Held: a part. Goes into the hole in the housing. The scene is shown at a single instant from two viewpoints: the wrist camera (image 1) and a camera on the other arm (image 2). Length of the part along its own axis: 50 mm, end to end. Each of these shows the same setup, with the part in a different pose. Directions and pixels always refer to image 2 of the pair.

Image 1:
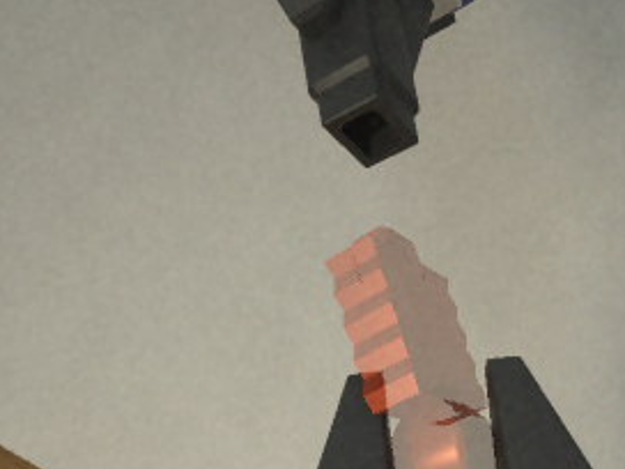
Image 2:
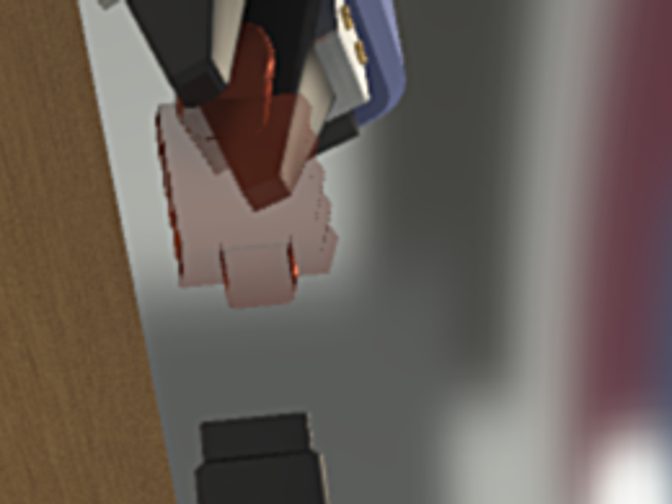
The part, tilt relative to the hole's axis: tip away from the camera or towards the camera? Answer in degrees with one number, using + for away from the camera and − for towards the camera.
6

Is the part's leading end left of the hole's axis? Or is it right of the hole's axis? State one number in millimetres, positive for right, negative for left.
4

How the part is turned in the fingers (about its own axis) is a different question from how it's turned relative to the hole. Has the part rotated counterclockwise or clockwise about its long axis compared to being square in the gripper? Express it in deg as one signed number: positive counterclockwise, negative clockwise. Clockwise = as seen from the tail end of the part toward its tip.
30
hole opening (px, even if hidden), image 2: [255, 436]

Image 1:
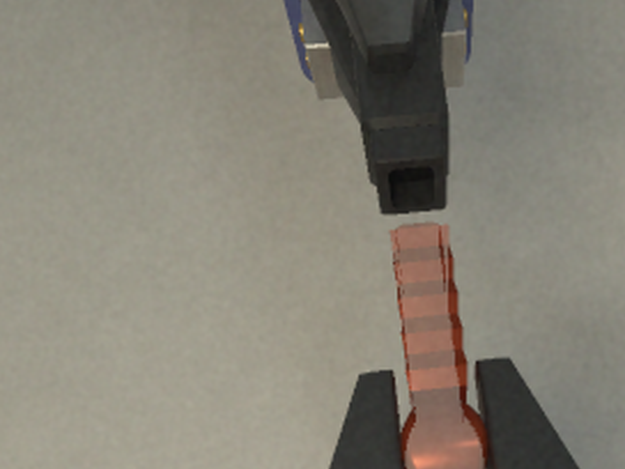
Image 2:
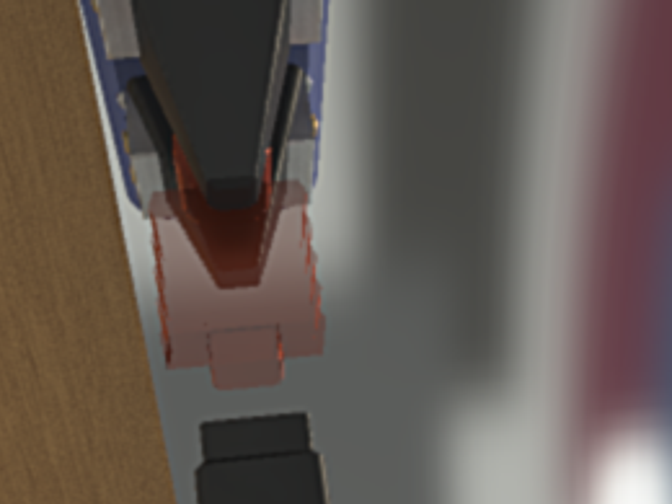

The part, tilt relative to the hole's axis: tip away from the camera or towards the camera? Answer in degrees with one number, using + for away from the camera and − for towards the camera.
0

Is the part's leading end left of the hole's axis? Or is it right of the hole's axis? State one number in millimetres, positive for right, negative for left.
0

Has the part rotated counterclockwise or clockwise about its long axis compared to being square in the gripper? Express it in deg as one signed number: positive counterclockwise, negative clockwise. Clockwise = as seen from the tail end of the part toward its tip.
0
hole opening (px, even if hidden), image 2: [255, 436]

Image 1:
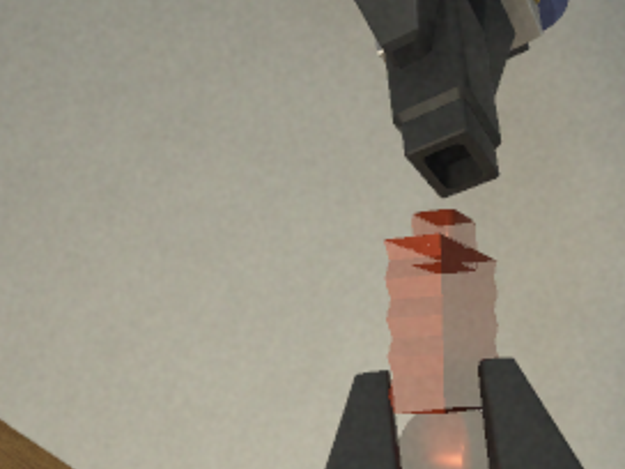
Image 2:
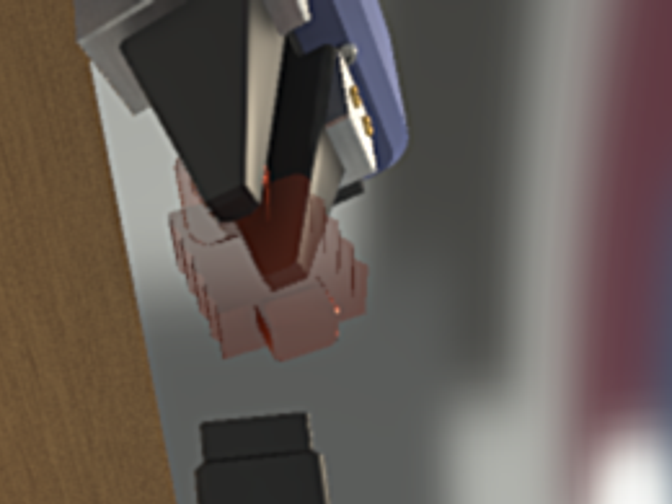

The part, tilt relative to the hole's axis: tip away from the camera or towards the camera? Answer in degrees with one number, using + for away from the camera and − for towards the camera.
-12

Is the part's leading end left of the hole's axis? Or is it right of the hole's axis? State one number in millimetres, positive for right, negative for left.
11

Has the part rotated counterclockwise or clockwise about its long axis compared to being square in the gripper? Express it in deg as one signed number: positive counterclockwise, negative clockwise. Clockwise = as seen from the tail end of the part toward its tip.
26
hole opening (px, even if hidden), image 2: [255, 436]
